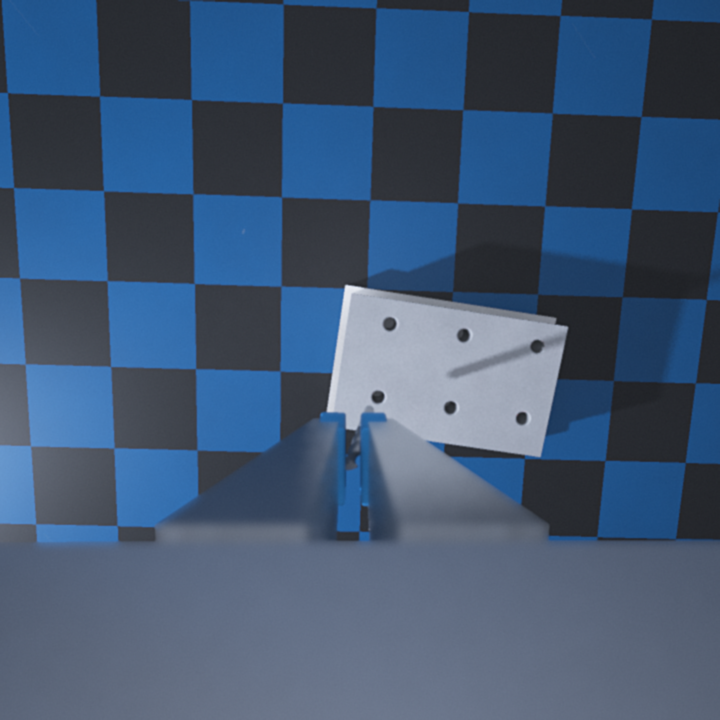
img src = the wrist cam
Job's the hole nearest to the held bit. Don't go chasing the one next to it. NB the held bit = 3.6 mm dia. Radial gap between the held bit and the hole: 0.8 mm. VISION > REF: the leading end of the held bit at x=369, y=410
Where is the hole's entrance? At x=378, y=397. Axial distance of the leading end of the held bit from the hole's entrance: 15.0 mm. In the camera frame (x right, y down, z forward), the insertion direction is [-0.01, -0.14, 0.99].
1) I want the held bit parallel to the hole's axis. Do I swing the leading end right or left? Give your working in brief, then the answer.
Leading end at x=369, y=410
50 mm back along its center line: x=352, y=459
If it were straight, that would be at x=375, y=458
The difference has a component of 23.1 px left
At about 4.04 px/mm, that's 23.1 / 4.04 = 5.7 mm
Its rear end leans asin(5.7 / 50) = 7° that way, so its leading end points right
So: Left

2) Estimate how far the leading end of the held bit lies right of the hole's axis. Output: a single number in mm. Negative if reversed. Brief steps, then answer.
Leading end at x=369, y=410, hole at x=378, y=397
Gap along the axis ≈ 15.0 mm
Pushed straight in, it lands at x=368, y=400
Its miss has a component of 10.5 px left
Scale that way ≈ 2.64 px/mm
Offset = 10.5 / 2.64 = 4.0 mm
So: -4.0
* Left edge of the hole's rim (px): x=371, y=397
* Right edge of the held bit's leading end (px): x=374, y=410
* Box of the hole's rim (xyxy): [371, 390, 385, 403]
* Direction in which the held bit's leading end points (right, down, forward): [0.10, -0.14, 0.98]
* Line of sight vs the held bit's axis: 15 degrees
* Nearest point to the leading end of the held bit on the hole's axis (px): x=380, y=406
